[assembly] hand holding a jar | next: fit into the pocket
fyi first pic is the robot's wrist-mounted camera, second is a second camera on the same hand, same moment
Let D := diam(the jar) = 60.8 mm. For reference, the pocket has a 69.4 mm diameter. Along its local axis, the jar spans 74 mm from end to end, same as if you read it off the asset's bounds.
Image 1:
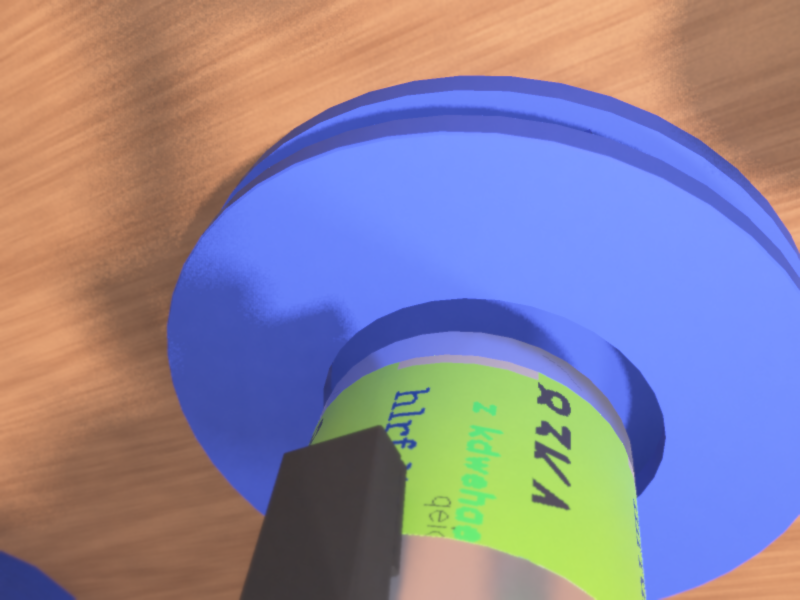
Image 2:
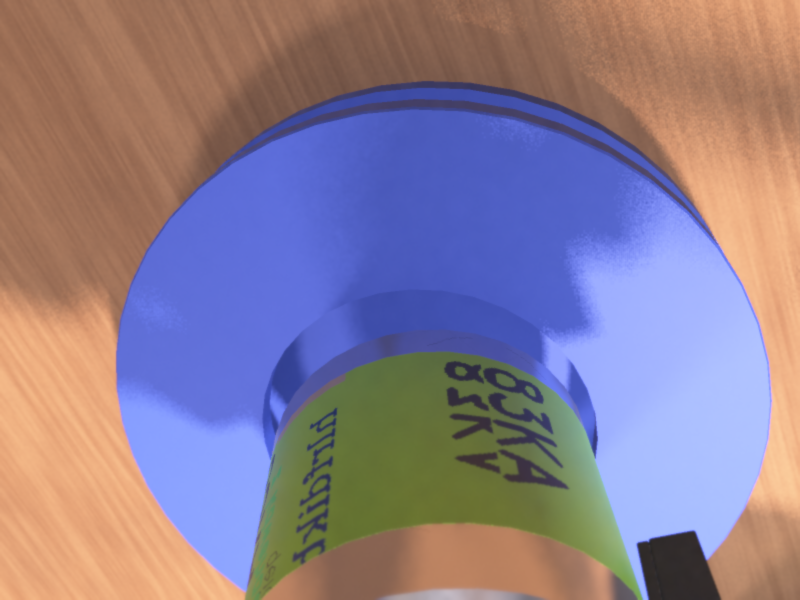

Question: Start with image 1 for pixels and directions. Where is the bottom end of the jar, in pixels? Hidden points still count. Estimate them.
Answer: (471, 456)
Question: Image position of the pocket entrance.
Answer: (487, 432)
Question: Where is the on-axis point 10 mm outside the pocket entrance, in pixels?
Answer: (480, 470)
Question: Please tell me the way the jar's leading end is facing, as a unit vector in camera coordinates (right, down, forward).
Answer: [0.18, -0.51, 0.84]
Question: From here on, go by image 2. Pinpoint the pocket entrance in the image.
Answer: (426, 440)
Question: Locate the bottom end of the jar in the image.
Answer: (429, 456)
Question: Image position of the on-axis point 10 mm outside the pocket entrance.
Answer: (421, 470)
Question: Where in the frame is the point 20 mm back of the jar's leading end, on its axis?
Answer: (434, 530)
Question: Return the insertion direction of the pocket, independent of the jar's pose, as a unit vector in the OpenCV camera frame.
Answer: [0.12, -0.44, 0.89]
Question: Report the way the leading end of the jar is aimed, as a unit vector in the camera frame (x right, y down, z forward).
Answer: [-0.02, -0.48, 0.88]
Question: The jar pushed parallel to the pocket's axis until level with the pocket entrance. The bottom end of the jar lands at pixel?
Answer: (432, 432)
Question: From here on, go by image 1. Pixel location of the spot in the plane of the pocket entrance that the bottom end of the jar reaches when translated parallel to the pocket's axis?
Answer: (477, 426)
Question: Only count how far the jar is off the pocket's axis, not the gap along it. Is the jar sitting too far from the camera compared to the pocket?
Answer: No
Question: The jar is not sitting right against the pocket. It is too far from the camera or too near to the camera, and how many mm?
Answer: Too near to the camera, by 1.1 mm.
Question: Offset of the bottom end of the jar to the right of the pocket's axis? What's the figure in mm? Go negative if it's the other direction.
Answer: -2.2
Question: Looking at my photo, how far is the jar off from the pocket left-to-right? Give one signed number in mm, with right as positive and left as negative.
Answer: -2.2 mm
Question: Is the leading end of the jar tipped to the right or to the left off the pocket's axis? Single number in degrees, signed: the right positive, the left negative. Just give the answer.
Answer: -1
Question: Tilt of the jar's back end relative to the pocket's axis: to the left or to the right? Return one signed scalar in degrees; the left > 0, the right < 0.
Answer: -1
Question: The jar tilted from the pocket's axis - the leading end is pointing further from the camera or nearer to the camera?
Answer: Further
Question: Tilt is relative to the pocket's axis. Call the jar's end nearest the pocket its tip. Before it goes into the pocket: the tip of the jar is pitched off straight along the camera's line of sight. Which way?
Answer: Away from the lens
